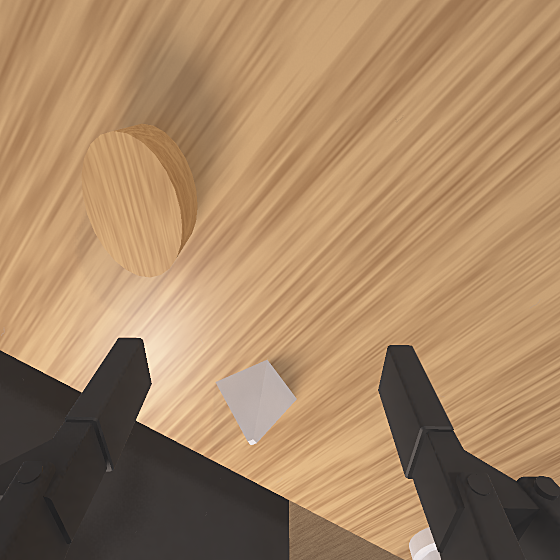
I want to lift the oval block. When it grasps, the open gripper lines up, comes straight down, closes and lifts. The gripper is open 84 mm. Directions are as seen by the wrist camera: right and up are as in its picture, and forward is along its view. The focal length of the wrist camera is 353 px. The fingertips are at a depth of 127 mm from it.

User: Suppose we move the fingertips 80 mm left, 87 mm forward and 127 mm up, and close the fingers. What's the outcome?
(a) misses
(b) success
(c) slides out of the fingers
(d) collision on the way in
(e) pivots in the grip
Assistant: c

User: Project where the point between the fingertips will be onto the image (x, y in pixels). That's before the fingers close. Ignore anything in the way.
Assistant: [139, 121]

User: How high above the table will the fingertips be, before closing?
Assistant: 6 mm
